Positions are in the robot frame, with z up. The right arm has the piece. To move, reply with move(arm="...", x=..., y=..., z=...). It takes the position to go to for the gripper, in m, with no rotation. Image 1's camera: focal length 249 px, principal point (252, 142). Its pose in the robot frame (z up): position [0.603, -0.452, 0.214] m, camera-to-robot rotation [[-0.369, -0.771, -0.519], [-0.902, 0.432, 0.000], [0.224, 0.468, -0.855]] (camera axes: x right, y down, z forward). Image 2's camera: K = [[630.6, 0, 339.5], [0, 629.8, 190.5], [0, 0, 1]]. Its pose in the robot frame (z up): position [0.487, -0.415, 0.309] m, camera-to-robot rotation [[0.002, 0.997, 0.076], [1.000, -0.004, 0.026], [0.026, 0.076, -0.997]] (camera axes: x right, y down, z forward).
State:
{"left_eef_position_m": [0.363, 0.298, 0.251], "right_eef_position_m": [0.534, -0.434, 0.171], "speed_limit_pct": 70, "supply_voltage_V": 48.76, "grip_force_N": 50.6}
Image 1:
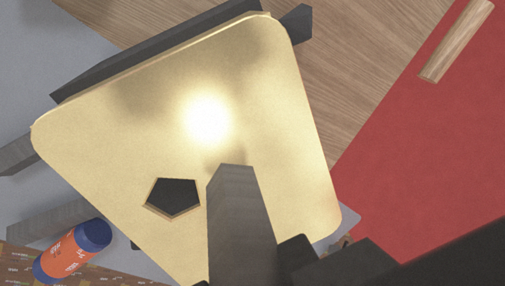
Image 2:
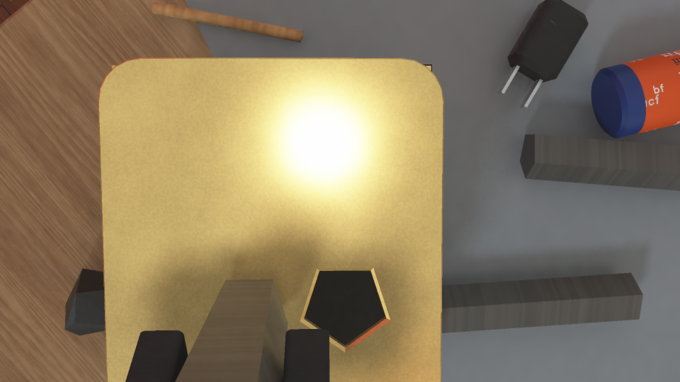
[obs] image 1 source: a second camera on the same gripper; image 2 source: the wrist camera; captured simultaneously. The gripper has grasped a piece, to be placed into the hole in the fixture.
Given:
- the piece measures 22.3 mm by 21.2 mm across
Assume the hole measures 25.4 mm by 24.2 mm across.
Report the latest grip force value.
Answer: 50.6 N
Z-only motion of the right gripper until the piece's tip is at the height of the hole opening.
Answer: move(arm="right", x=0.534, y=-0.434, z=0.164)
